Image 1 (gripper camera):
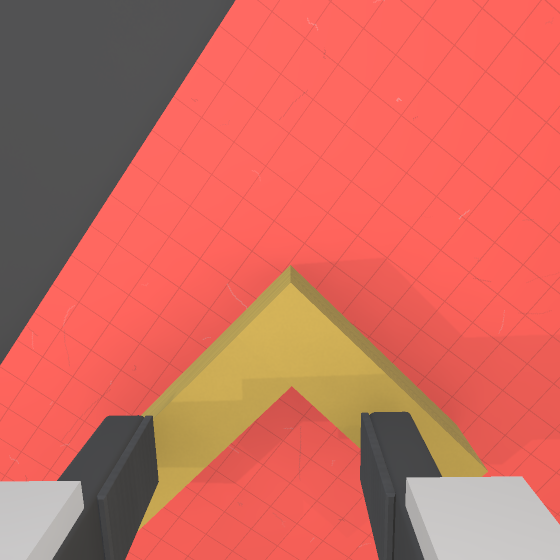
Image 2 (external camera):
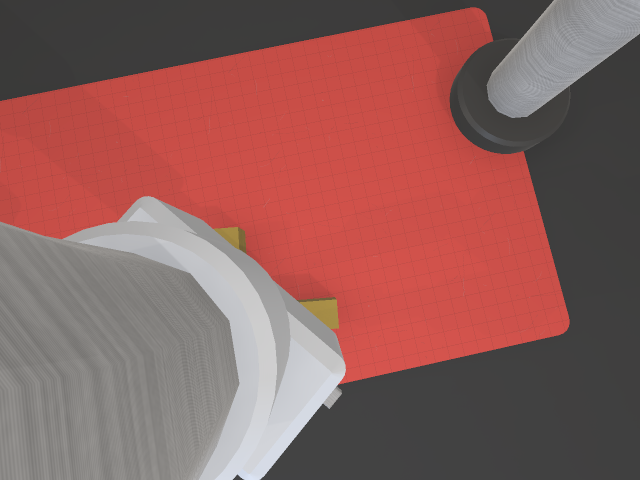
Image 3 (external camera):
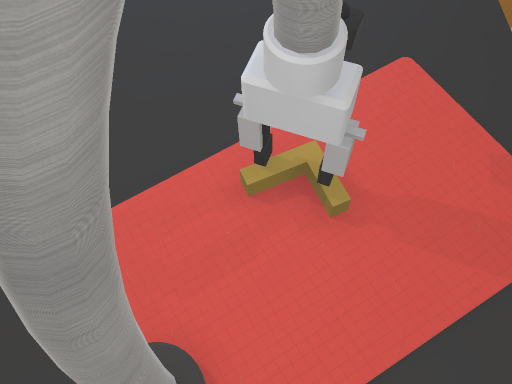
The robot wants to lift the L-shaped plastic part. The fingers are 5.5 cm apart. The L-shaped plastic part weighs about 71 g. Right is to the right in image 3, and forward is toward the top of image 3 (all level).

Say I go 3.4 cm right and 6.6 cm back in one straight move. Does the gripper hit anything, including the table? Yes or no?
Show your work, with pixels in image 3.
Path of the gripper's tip: [294, 166] to [331, 225]
Height above the table: 3.2 cm to 3.2 cm
Nothing is in the way.
Answer: No
